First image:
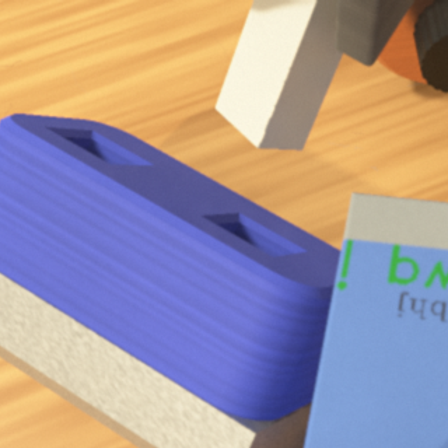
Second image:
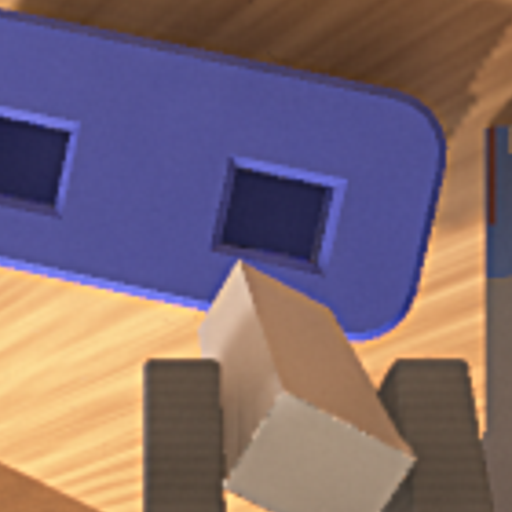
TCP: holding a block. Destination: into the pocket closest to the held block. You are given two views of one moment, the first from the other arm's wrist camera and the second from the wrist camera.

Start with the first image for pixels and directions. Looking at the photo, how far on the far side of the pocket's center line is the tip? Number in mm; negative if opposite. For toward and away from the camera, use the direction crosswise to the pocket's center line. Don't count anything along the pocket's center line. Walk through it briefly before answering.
Tip at x=259, y=129, pocket at x=255, y=233
Gap along the axis ≈ 23.3 mm
Pushed straight in, it lands at x=218, y=236
Its miss has a component of 16.3 px towards the camera
Scale that way ≈ 1.32 px/mm
Offset = 16.3 / 1.32 = 12.3 mm
Answer: -12.3
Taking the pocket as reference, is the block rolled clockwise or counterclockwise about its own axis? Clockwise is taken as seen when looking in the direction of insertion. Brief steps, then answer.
Across its tip, its midline runs from x=236, y=128 to x=280, y=131
Matched to the pocket, that would run from x=242, y=133 to x=275, y=126
So it's rolled about 17° clockwise
Answer: clockwise
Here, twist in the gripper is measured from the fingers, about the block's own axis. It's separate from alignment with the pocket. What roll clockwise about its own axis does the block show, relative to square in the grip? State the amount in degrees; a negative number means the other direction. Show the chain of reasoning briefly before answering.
Across its tip, its midline runs from x=236, y=128 to x=280, y=131
Square in the fingers, that would run from x=247, y=136 to x=270, y=123
So it's rolled about 29° clockwise
Answer: 29
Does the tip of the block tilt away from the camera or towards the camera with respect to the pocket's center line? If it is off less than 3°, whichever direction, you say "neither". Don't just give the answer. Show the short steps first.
If it were straight, the block would be seen about 80° from end-on
It's seen about 69° from end-on
Its back end leans 80 - 69 = 11° towards the camera, so its tip points away from the camera
Answer: away
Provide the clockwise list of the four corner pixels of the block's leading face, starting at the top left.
x=214, y=108, x=259, y=112, x=302, y=150, x=258, y=149
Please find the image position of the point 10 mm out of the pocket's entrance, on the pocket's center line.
x=272, y=192
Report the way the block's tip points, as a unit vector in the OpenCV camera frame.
[-0.43, 0.77, 0.48]
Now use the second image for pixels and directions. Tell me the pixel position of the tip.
x=263, y=319
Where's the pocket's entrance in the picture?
x=277, y=215
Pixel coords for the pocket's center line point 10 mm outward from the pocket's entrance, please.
x=282, y=217
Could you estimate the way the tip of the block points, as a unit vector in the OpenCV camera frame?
[0.00, -0.22, 0.97]
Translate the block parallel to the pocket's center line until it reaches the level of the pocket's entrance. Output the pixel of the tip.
x=255, y=300
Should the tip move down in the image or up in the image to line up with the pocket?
up
